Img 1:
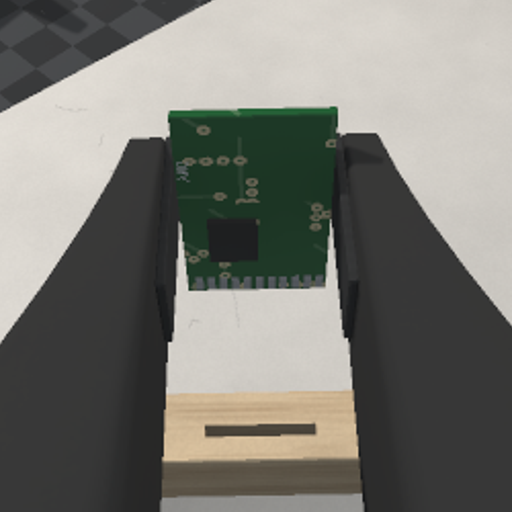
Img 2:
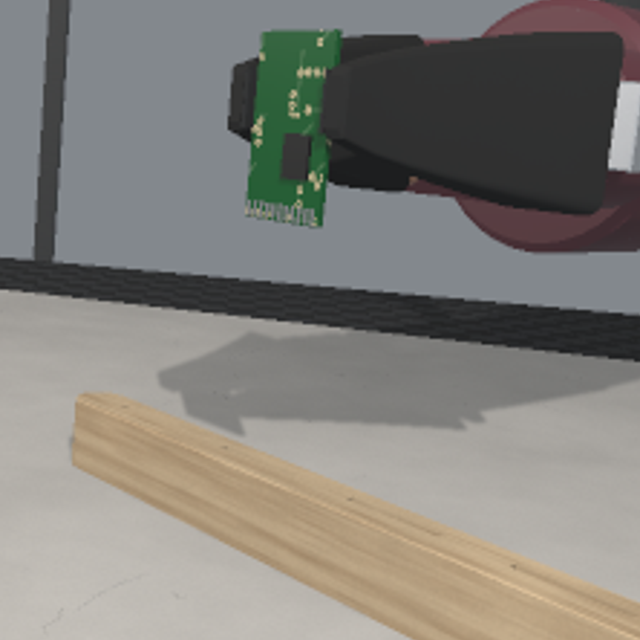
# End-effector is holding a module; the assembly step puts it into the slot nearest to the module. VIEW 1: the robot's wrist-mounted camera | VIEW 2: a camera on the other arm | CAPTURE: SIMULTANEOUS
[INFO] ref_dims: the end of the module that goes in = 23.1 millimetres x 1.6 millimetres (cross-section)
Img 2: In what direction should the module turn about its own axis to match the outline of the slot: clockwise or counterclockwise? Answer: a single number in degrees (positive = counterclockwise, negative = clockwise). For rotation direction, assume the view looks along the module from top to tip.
0

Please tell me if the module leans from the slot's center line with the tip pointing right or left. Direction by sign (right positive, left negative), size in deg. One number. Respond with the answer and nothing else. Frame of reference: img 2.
0

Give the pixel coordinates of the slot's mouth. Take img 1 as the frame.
x=260, y=430

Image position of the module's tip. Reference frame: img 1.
x=256, y=285

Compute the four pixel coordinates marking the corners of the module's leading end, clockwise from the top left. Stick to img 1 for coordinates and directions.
x=189, y=283, x=324, y=280, x=325, y=288, x=188, y=291

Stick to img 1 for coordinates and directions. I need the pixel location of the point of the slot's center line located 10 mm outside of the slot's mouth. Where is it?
x=259, y=409

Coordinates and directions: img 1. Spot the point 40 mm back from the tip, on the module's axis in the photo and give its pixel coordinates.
x=253, y=126

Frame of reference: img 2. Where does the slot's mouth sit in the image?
x=258, y=460

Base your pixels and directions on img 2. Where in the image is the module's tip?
x=282, y=221

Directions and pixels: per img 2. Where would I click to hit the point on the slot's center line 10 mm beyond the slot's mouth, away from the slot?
x=261, y=419

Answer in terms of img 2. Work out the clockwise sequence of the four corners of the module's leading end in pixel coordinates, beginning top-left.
x=244, y=216, x=249, y=216, x=322, y=228, x=317, y=228

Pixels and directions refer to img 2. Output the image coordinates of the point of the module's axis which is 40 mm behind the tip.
x=299, y=44

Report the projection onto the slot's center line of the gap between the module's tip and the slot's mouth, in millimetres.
57 mm

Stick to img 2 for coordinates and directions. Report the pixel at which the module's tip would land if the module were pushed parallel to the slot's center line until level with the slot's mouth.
x=259, y=460

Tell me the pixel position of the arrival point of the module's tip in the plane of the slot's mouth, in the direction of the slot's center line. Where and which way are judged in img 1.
x=260, y=431
